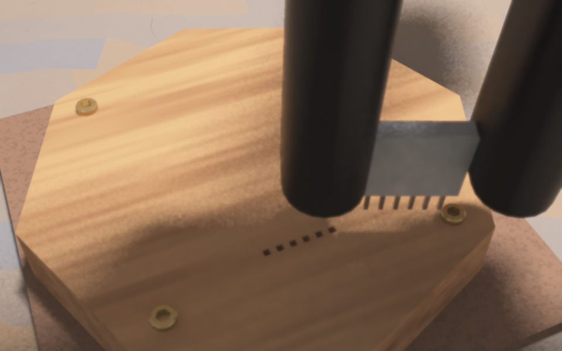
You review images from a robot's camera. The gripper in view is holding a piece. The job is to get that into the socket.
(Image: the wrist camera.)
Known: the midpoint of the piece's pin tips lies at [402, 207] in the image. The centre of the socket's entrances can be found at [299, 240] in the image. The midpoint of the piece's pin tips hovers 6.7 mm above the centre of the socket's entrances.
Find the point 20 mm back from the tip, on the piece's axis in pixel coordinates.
[423, 131]
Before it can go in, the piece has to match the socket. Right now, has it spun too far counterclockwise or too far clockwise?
clockwise
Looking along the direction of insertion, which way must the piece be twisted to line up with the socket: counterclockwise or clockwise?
counterclockwise
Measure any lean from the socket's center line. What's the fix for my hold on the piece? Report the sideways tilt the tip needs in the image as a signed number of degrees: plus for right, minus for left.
2°
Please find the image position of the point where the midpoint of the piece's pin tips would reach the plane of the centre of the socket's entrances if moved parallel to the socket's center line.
[397, 231]
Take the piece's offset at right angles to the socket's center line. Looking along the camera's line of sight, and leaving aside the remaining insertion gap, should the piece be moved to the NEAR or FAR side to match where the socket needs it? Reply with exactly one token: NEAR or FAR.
NEAR
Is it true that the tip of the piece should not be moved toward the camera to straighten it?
No
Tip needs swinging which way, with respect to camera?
Toward the camera.
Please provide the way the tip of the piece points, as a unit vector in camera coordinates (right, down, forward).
[-0.02, 0.60, 0.80]
